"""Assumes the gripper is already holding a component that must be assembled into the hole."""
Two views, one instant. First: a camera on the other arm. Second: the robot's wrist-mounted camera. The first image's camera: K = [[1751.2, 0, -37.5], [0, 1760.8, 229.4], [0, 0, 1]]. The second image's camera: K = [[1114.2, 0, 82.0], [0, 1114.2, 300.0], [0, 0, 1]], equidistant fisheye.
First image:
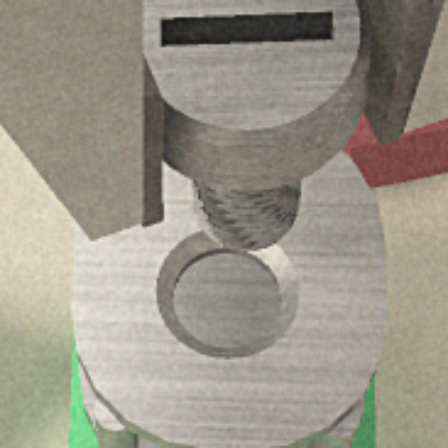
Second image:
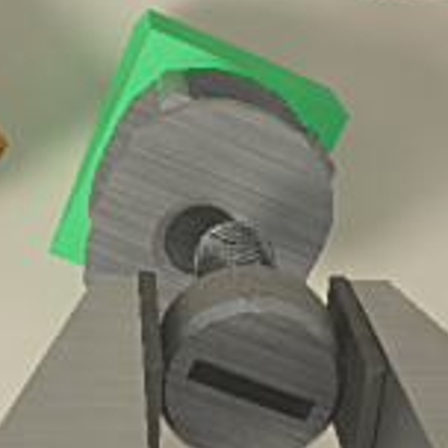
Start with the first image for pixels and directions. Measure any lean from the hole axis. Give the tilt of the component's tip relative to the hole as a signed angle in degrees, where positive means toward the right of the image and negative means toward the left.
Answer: +2°
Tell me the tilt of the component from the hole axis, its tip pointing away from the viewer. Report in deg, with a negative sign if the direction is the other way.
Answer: 1
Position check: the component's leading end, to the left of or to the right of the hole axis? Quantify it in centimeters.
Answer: right, 0.1 cm
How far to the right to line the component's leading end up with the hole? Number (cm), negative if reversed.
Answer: -0.1
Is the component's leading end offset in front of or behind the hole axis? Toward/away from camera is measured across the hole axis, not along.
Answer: behind
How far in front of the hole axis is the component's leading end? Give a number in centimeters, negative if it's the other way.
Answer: -0.5
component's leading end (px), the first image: (246, 204)
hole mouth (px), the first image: (227, 291)
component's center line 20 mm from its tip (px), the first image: (246, 124)
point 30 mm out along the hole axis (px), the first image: (237, 179)
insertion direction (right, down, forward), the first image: [0.10, 0.41, 0.91]
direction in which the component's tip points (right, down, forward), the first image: [0.15, 0.39, 0.91]
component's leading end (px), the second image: (234, 256)
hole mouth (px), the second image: (203, 245)
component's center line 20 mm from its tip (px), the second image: (242, 316)
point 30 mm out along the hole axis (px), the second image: (219, 331)
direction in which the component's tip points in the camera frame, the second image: [0.07, -0.44, 0.90]
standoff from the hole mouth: 1.3 cm
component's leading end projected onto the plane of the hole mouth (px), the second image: (226, 222)
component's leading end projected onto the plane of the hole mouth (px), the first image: (241, 252)
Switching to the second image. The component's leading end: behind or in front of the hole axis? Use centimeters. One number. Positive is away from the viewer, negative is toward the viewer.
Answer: -0.3
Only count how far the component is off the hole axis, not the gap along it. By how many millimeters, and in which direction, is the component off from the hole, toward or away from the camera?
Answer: 3 mm toward the camera
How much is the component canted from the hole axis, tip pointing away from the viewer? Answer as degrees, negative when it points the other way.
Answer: 1
